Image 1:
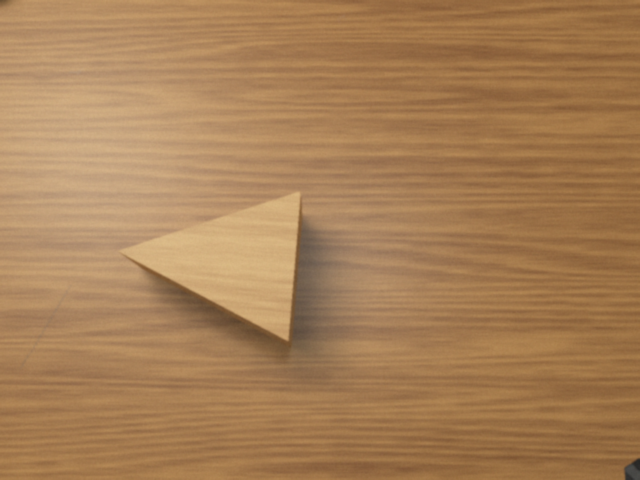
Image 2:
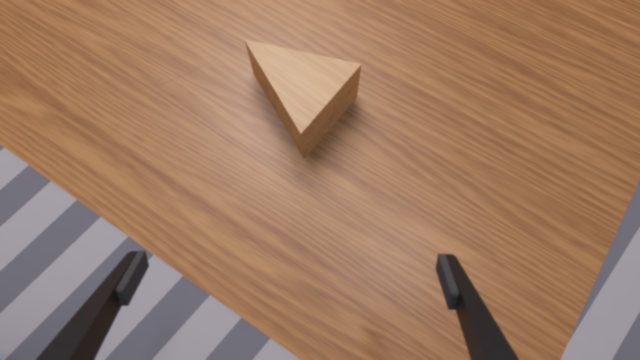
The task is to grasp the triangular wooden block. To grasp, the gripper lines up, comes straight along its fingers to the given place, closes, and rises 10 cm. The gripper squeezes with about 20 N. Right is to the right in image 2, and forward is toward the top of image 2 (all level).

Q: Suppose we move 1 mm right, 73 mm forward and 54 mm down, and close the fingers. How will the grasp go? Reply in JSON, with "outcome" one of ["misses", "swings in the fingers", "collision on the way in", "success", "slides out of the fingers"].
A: {"outcome": "slides out of the fingers"}

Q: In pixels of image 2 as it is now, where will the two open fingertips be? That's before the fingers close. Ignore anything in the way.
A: [214, 121] and [395, 122]

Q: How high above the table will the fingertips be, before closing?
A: 29 mm

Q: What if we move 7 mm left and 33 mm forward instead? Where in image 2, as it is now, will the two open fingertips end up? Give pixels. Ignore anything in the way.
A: [141, 153] and [405, 154]

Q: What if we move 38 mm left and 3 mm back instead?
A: [18, 267] and [306, 270]

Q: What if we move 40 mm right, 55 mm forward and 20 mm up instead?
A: [284, 58] and [573, 59]

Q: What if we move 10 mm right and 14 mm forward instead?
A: [186, 211] and [465, 213]

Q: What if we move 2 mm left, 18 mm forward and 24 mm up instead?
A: [116, 169] and [445, 171]

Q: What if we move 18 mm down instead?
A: [168, 267] and [423, 269]

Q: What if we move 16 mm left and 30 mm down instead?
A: [135, 272] and [372, 275]
